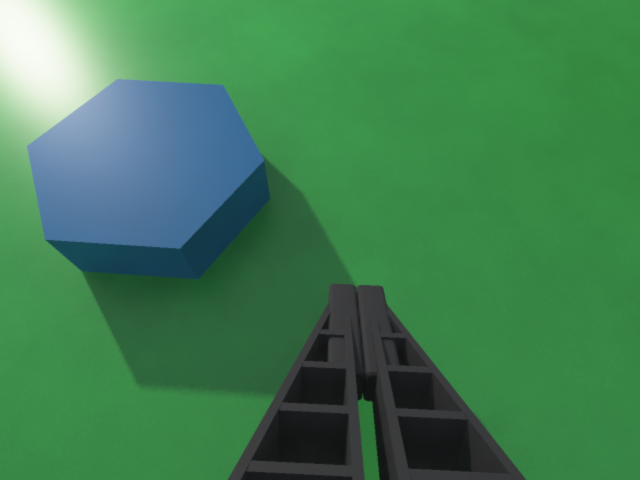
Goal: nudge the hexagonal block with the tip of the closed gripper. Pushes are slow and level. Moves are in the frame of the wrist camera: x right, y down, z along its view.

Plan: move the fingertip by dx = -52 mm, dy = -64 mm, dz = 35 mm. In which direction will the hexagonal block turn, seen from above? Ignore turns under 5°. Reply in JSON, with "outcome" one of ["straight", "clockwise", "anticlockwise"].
{"outcome": "anticlockwise"}

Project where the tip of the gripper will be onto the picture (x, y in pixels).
(214, 118)

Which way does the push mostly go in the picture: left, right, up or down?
up

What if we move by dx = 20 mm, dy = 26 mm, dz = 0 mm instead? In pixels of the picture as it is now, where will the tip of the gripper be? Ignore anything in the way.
(421, 380)

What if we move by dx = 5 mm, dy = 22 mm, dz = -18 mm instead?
(380, 388)

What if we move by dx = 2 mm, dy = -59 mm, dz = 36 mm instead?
(353, 132)

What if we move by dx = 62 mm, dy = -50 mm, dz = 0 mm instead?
(558, 130)

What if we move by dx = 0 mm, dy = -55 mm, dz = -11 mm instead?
(358, 104)
